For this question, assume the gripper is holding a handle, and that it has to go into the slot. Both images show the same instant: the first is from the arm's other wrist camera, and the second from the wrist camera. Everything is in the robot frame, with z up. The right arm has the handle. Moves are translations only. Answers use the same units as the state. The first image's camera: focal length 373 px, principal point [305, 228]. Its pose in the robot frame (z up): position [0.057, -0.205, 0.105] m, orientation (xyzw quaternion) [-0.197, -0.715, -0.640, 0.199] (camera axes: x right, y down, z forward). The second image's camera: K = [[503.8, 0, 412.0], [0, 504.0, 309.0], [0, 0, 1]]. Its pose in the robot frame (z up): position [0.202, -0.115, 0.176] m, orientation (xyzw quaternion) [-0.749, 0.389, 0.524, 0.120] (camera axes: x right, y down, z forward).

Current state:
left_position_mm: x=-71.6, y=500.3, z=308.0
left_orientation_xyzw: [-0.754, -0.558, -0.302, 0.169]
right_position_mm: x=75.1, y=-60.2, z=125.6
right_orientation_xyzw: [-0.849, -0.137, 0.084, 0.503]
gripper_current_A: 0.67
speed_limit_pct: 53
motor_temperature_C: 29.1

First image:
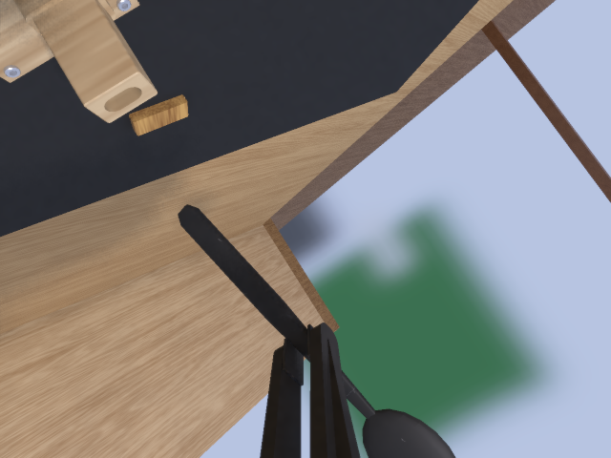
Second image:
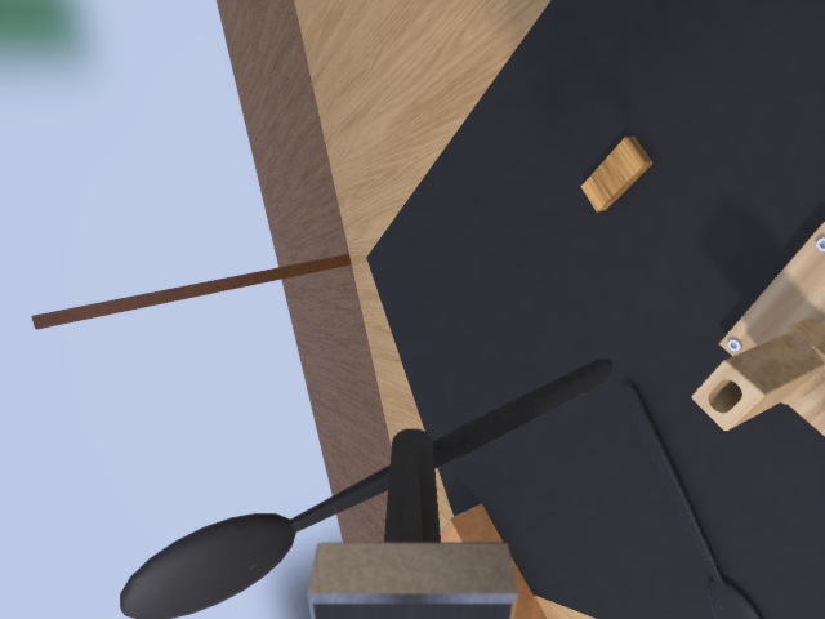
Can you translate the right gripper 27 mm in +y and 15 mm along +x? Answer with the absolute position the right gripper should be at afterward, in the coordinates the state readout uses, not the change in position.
x=90.1, y=-33.2, z=125.6

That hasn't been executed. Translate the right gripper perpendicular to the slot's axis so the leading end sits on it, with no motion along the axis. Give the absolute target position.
x=68.3, y=-81.8, z=125.6
